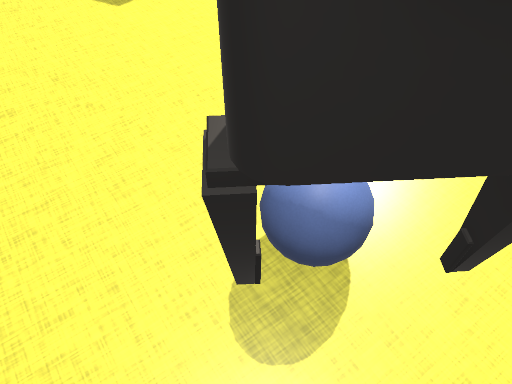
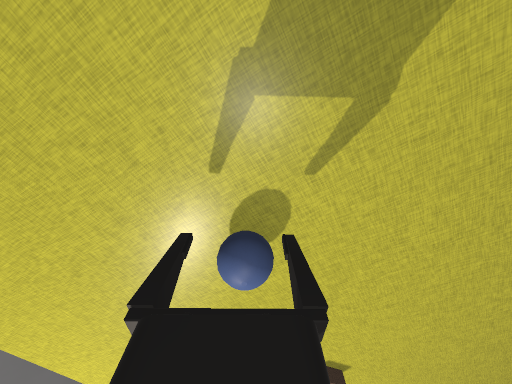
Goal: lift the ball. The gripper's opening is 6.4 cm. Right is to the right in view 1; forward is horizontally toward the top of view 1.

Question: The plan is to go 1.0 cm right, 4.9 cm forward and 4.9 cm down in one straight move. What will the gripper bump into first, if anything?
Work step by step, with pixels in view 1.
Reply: Path of the gripper's tip: (351, 271) to (339, 231)
Height above the table: 3.6 cm to -1.3 cm
After 3.1 cm, a finger hits the ball at (270, 233).
Answer: The ball
